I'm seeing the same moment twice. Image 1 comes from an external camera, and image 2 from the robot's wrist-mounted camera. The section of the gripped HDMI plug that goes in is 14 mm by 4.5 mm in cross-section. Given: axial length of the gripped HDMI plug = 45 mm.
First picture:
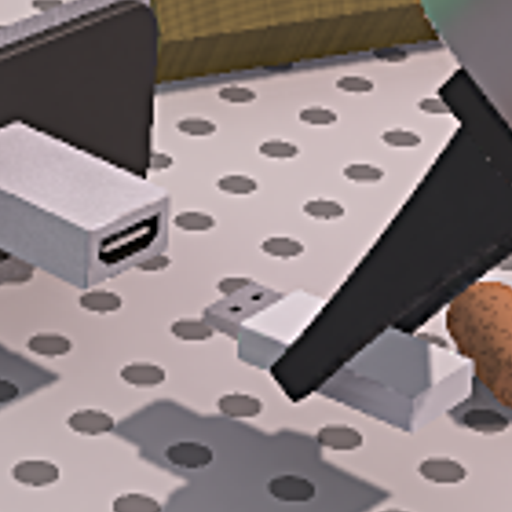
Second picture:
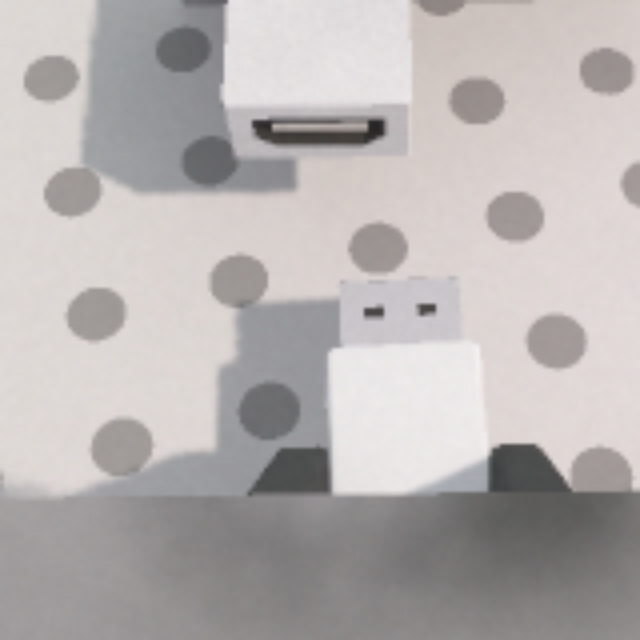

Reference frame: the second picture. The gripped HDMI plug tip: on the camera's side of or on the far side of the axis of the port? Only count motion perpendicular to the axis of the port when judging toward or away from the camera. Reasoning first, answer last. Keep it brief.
The second picture: leading end at (398, 287), port at (320, 132)
The first picture: leading end at (226, 306), port at (129, 241)
Let g be the gap along the axis, d the offset away from the second picture's camera, and s the offset to the right in the second picture
s ≈ 9.3 mm
In the second picture it looks 17.9 mm out along the axis: 0.84 g + 0.54 d - 0.02 s = 17.9
In the first picture it looks 3.0 mm across the axis (down is positive): 0.84 d - 0.54 s = 3.0
Solving: g = 15.4 mm, d = 9.6 mm
Answer: far side

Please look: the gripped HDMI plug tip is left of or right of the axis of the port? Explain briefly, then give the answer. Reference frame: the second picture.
Leading end at (398, 287), port at (320, 132)
Gap along the axis ≈ 15.3 mm
Pushed straight in, it lands at (397, 175)
Its miss has a component of 77.8 px right
Scale that way ≈ 8.36 px/mm
Offset = 77.8 / 8.36 = 9.3 mm
Answer: right

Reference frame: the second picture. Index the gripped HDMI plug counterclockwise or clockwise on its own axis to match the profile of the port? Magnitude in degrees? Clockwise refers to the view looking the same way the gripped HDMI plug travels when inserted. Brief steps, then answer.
Across its leading end, its midline runs from (339, 290) to (457, 284)
Matched to the port, that would run from (339, 290) to (457, 284)
So it's rolled about 0°
Answer: 0 deg

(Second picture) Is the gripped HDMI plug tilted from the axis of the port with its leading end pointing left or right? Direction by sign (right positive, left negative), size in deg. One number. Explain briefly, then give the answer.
Leading end at (398, 287)
20 mm back along its center line: (407, 444)
If it were straight, that would be at (400, 446)
The difference has a component of 7.5 px right
At about 8.86 px/mm, that's 7.5 / 8.86 = 0.8 mm
Its tail end leans asin(0.8 / 20) = 2° that way, so its leading end points left
Answer: -2
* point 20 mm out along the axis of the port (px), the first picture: (216, 282)
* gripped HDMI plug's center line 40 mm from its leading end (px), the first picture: (416, 385)
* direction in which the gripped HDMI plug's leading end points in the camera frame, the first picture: [-0.75, -0.30, 0.59]
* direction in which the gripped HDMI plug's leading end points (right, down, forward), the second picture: [-0.05, -0.91, 0.42]
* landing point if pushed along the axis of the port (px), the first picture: (160, 274)

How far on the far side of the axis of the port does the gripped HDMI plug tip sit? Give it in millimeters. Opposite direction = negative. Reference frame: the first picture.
13.0

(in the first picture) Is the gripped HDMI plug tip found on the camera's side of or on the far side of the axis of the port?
far side
